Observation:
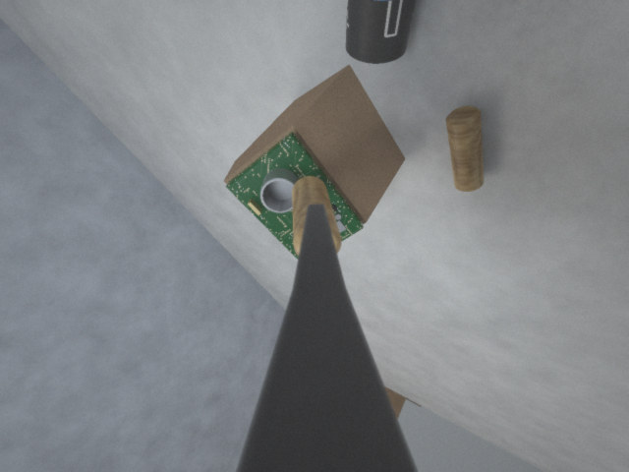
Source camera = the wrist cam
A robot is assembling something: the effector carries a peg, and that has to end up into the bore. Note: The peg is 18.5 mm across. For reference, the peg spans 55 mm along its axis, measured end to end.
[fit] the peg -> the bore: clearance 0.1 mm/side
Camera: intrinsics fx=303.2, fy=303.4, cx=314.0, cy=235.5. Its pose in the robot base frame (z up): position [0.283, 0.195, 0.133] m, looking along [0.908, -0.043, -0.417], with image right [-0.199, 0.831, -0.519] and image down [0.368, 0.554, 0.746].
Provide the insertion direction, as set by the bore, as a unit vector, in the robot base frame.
[0.57, -0.36, -0.74]
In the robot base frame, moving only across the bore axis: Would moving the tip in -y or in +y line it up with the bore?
-y
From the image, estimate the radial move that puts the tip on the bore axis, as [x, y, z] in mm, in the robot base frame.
[7.2, -11.3, 11.0]
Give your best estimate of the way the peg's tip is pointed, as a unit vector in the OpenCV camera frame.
[-0.08, -0.50, 0.86]
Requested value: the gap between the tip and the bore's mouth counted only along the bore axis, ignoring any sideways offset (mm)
5
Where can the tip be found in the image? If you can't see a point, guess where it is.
(309, 191)
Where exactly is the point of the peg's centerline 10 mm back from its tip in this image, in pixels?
(310, 199)
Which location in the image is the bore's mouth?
(279, 196)
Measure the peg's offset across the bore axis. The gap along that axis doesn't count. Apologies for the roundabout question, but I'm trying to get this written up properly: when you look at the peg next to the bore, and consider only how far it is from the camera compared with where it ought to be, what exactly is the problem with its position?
It's too close to the camera
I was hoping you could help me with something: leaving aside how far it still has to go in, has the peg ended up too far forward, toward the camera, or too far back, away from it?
forward
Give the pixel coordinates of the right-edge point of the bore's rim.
(296, 197)
